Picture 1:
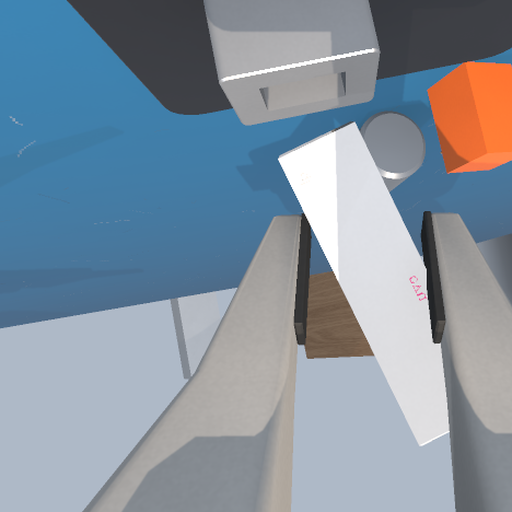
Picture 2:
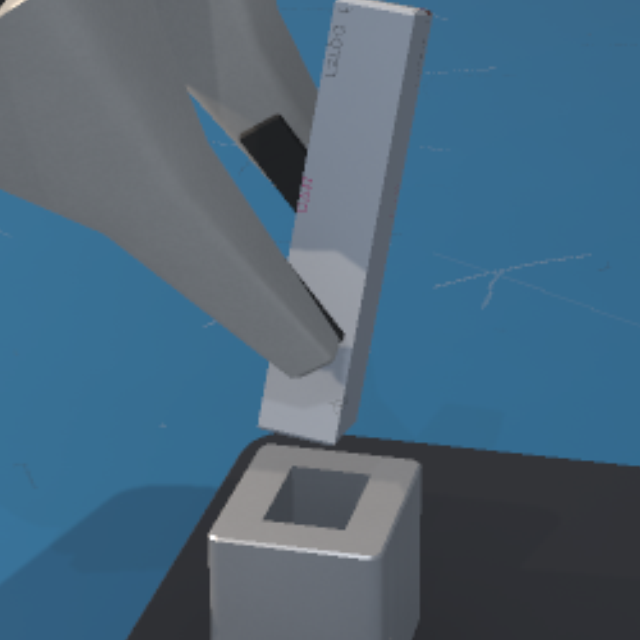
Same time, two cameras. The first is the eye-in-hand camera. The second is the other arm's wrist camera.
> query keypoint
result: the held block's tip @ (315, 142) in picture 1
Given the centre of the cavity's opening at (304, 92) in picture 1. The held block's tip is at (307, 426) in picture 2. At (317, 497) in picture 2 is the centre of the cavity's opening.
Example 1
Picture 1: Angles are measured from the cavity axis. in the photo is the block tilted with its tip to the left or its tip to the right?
left
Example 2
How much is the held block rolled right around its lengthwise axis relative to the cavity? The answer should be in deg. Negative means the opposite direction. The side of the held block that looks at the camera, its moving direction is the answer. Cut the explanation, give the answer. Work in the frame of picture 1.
-1
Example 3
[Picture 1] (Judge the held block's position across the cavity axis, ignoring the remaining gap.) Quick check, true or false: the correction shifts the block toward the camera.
False
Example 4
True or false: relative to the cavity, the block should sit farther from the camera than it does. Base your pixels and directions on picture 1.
True
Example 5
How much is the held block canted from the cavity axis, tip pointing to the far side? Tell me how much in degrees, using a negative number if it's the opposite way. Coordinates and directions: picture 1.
-8
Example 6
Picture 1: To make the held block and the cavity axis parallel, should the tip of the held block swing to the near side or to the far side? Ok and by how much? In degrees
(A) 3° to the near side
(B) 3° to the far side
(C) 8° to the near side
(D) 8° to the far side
D
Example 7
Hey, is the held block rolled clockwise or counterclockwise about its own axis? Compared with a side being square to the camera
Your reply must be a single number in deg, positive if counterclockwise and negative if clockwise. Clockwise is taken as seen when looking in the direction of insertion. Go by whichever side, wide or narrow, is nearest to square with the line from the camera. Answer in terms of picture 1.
-3
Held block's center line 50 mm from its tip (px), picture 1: (423, 363)
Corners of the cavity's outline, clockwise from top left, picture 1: (259, 88), (345, 71), (345, 95), (267, 111)
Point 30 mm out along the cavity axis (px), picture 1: (334, 233)
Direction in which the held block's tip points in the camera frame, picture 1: [-0.44, -0.90, -0.04]
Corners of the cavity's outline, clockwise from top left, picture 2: (292, 466), (371, 474), (345, 530), (262, 520)
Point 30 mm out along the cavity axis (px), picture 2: (315, 311)
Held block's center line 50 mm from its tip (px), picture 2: (369, 92)
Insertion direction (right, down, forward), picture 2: [0.02, 0.94, 0.33]
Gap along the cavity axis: 1.14 cm
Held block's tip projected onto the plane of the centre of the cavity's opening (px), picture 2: (308, 495)
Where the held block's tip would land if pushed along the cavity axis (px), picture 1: (304, 89)
